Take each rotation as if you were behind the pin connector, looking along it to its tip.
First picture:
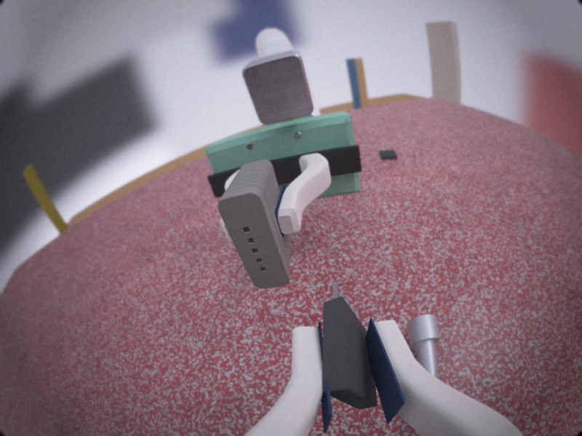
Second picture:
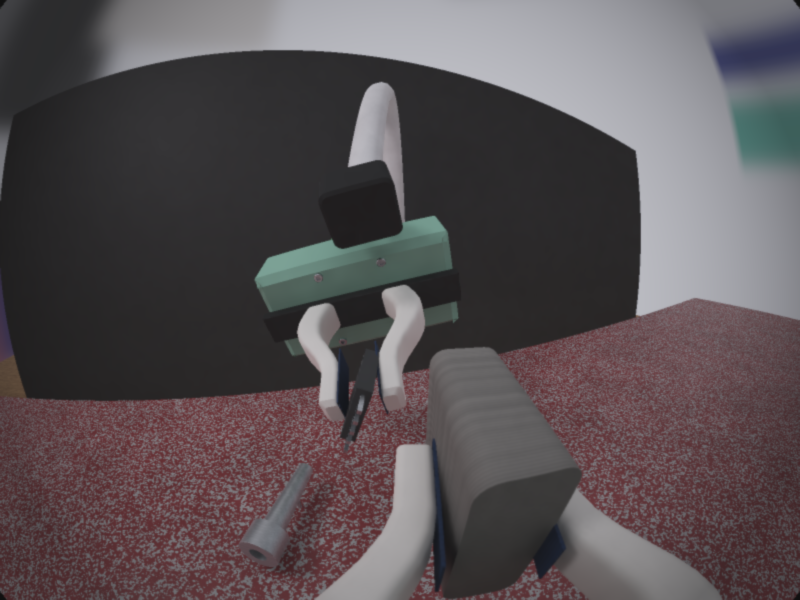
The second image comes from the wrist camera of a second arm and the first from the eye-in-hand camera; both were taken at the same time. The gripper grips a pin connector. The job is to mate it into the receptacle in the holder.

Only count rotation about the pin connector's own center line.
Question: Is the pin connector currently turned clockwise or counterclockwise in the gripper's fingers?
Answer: Counterclockwise
